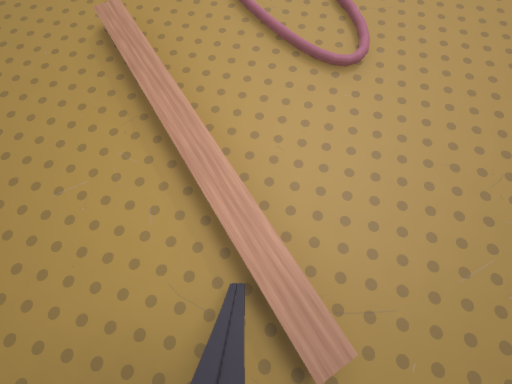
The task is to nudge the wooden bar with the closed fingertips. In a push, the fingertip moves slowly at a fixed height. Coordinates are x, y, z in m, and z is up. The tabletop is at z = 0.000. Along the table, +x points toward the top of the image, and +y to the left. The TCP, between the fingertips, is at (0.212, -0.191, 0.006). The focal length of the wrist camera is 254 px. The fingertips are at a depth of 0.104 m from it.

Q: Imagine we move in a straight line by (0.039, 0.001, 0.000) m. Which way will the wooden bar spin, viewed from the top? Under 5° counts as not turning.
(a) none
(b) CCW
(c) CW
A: b

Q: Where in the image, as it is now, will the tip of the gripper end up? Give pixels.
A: (237, 199)

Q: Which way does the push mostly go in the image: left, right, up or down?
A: up

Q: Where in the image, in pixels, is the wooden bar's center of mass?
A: (189, 136)

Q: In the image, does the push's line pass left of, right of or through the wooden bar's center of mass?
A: Right of it

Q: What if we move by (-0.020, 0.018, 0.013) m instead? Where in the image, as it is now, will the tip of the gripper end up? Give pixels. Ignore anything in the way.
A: (180, 351)
